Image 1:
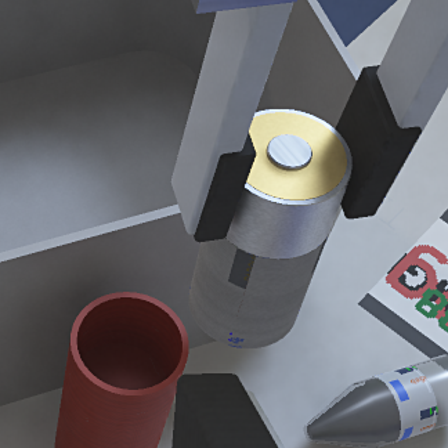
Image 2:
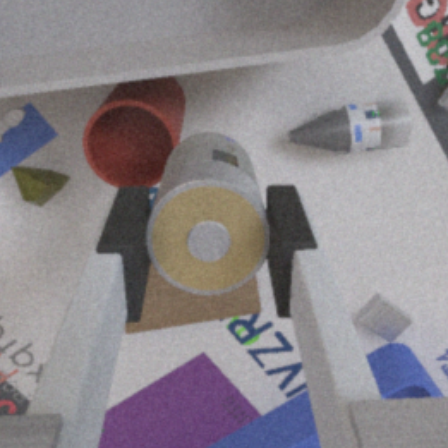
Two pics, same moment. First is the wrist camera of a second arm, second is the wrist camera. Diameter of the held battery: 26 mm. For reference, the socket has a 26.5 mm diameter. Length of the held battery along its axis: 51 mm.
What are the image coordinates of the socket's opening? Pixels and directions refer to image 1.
(129,342)
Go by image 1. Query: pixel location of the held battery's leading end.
(242,304)
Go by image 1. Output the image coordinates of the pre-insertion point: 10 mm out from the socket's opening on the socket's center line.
(134,321)
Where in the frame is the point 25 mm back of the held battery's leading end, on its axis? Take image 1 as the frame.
(263,235)
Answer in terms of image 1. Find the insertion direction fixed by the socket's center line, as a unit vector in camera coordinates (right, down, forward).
[-0.07, 0.43, 0.90]
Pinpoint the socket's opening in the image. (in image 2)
(130,146)
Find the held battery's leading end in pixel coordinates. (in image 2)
(209,175)
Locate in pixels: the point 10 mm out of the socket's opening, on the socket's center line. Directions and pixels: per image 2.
(126,156)
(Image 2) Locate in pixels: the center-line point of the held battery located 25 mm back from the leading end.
(209,202)
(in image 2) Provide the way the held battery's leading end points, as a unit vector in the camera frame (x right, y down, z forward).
[-0.08, -0.34, 0.94]
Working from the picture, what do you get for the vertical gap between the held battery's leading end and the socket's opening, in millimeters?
17 mm
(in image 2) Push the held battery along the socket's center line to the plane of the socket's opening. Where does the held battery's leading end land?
(209,157)
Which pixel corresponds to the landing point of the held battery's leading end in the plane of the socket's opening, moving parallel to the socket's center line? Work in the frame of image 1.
(228,339)
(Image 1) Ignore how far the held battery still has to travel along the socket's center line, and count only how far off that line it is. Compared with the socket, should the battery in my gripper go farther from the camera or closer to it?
It should go closer to the camera.
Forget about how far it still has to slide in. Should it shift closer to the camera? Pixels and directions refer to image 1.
Yes
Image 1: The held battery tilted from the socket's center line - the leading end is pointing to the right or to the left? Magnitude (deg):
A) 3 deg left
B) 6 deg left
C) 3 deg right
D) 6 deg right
C
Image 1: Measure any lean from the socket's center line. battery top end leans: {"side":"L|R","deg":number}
{"side":"L","deg":3}
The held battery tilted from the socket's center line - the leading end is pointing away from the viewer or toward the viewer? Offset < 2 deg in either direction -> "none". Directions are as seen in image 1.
Toward
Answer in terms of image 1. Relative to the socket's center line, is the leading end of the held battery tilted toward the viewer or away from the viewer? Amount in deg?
Toward, 4 deg
